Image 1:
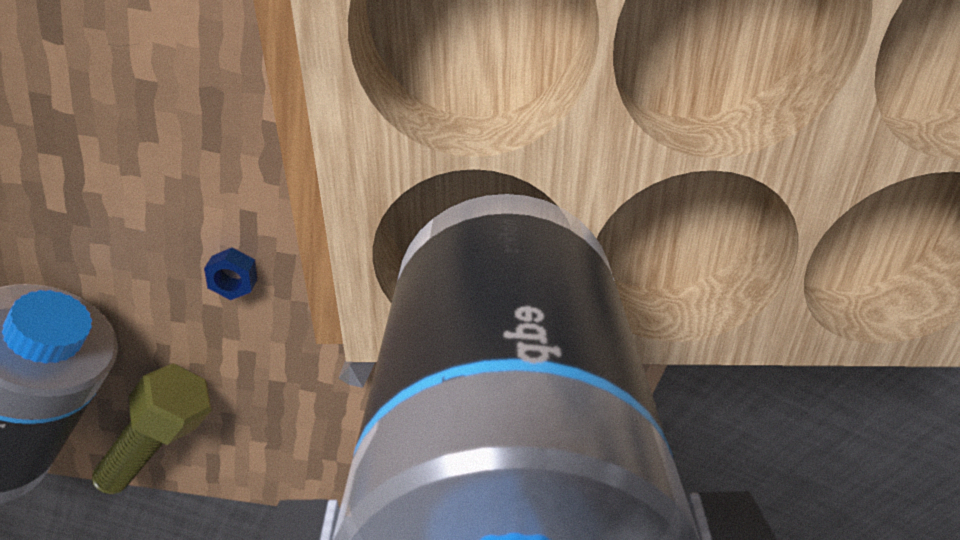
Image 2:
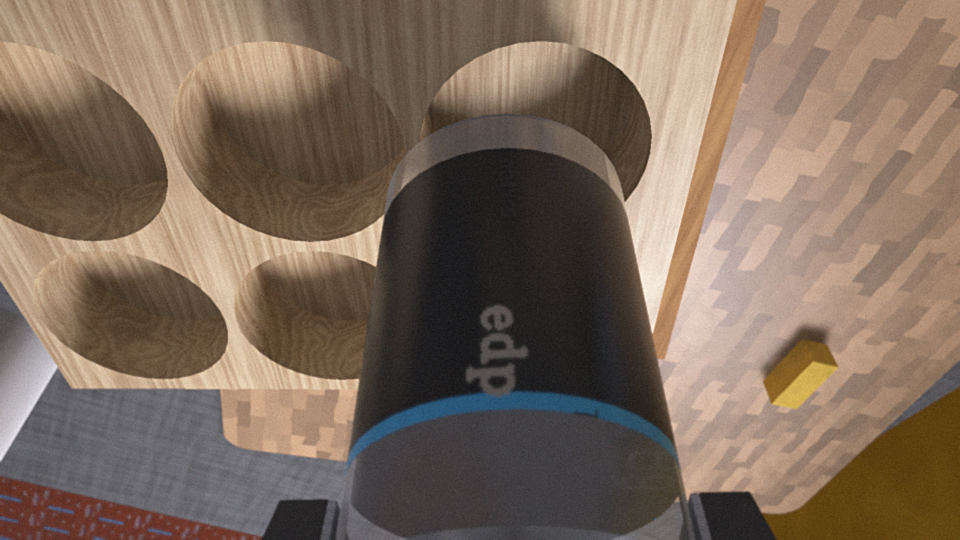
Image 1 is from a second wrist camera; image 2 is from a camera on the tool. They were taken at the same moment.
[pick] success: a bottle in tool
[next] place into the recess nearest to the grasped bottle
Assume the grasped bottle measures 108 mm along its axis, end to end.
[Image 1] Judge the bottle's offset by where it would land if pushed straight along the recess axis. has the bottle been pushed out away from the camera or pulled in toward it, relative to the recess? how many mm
pulled in toward the camera, 4 mm
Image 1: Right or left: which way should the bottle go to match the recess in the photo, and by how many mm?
Left, 9 mm
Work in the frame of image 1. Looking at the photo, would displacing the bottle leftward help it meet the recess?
Yes
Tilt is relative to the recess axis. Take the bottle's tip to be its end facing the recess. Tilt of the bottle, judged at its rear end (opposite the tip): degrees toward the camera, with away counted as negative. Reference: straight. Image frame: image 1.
6°
